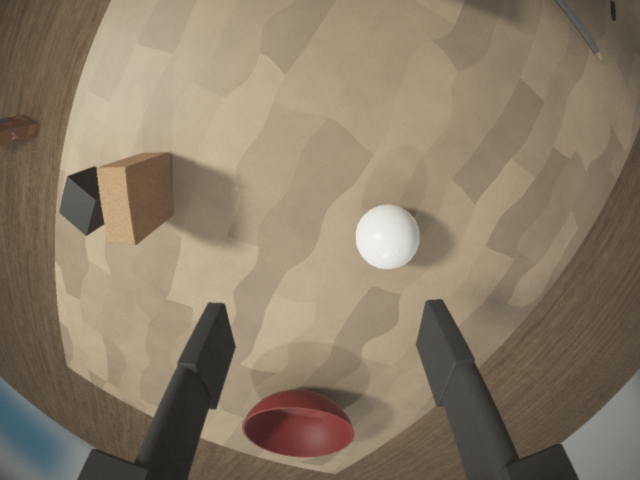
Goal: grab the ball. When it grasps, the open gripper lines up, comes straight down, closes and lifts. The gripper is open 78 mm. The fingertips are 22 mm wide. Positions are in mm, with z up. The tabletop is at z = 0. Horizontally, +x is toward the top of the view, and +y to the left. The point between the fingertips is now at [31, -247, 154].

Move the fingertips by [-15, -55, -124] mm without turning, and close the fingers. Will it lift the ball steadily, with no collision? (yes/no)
yes

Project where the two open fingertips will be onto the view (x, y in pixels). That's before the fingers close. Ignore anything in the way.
[343, 238] and [436, 237]

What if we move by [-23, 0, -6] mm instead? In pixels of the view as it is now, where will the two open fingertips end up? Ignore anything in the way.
[242, 354] and [407, 352]

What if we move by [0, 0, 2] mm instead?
[229, 329] and [421, 327]

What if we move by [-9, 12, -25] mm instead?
[223, 306] and [379, 306]

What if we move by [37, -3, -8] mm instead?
[231, 235] and [437, 232]

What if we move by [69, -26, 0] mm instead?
[283, 152] and [511, 160]

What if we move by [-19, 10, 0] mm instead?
[217, 355] and [390, 356]

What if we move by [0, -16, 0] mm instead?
[268, 327] and [453, 320]

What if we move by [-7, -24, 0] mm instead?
[288, 341] and [465, 331]
